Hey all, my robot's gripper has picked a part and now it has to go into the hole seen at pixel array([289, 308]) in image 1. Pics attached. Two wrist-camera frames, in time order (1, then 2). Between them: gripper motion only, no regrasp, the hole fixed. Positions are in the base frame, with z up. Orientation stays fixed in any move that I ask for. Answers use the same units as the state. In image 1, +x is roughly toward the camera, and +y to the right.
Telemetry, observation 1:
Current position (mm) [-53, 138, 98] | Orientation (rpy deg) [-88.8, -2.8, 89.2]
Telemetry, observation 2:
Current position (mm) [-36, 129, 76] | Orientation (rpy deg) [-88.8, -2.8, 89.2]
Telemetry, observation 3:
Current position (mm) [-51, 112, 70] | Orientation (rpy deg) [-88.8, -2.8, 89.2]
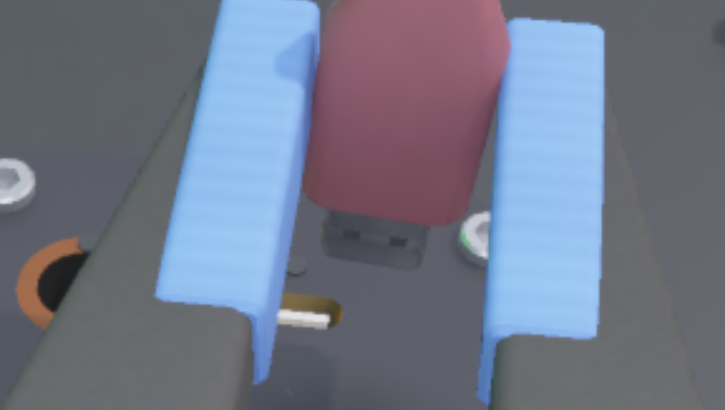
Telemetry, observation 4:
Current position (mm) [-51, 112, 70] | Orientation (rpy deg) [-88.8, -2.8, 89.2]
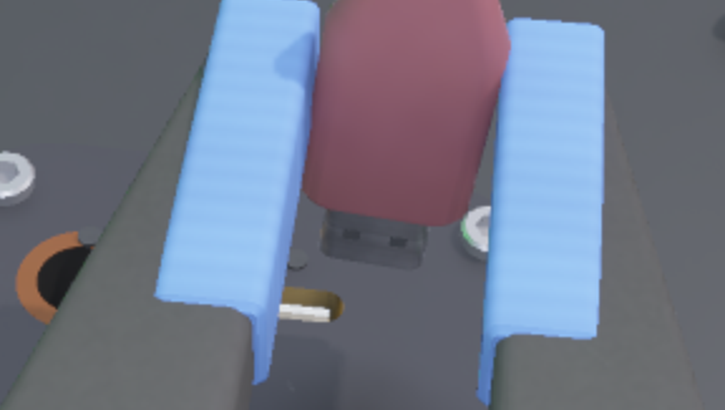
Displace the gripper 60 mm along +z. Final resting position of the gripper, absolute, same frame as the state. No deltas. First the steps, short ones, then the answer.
Now at [-51, 112, 70]
Move by [0, 0, 60]
x: -51 + 0 = -51
y: 112 + 0 = 112
z: 70 + 60 = 130
Answer: [-51, 112, 130]
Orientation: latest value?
[-88.8, -2.8, 89.2]
